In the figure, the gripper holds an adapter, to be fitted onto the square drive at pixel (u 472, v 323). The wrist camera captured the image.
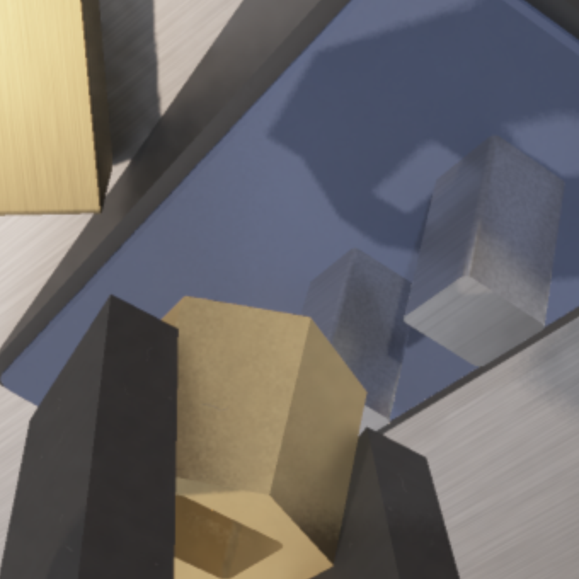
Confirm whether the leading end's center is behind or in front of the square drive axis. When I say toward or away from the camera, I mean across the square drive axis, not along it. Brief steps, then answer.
Leading end at [247, 368], square drive at [472, 323]
Gap along the axis ≈ 18.1 mm
Pushed straight on, it lands at [284, 253]
Its miss has a component of 22.7 px toward the viewer
Scale that way ≈ 5.24 px/mm
Offset = 22.7 / 5.24 = 4.3 mm
Final answer: In front
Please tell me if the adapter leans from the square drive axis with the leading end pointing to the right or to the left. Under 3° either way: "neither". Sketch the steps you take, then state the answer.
Leading end at [247, 368]
20 mm back along its center line: [207, 520]
If it were straight, that would be at [200, 516]
The difference has a component of 7.6 px to the right
At about 9.45 px/mm, that's 7.6 / 9.45 = 0.8 mm
Its tail end leans asin(0.8 / 20) = 2° that way, so its leading end points to the left
Final answer: neither
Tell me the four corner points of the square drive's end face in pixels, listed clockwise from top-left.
[400, 319], [465, 273], [547, 326], [478, 368]
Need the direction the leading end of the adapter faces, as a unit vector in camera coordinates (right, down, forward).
[0.23, -0.78, 0.58]
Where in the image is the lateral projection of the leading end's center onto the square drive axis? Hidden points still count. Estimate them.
[449, 442]
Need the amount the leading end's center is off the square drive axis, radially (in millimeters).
24.8 mm
